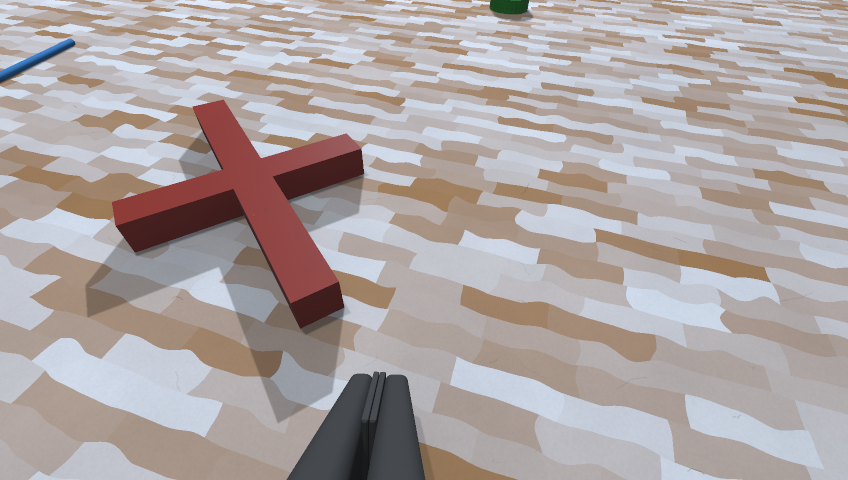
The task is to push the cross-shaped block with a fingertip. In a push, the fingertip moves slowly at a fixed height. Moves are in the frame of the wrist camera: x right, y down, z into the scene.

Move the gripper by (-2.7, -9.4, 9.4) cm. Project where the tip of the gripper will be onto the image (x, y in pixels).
(346, 131)

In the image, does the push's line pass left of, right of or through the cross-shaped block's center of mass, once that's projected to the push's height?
Right of it

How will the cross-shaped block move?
It slides, and turns counterclockwise by about 20° (seen from above).
